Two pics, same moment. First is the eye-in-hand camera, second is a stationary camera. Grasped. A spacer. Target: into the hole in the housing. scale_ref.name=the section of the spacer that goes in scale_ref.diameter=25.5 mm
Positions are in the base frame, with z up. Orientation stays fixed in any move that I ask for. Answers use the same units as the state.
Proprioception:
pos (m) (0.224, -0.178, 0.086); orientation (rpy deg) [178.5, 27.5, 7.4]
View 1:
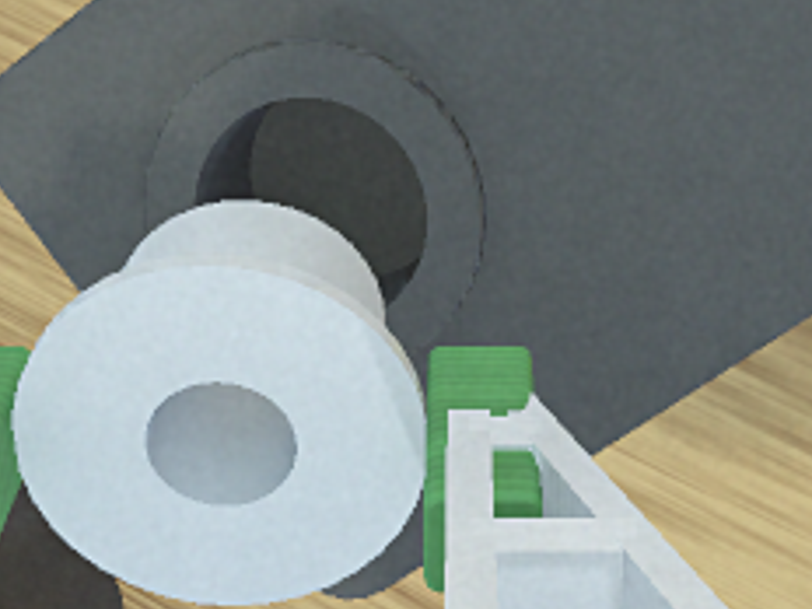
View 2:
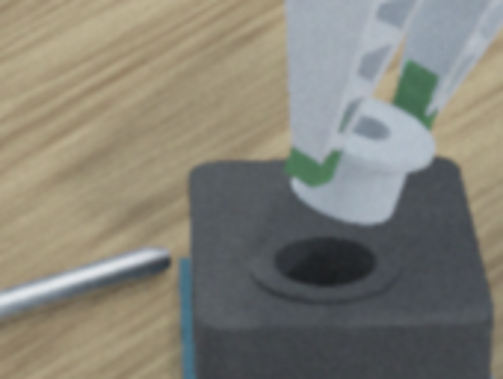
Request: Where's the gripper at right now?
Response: (0.224, -0.178, 0.086)
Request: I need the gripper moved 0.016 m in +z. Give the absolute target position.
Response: (0.224, -0.178, 0.102)
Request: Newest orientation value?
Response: [178.5, 27.5, 7.4]
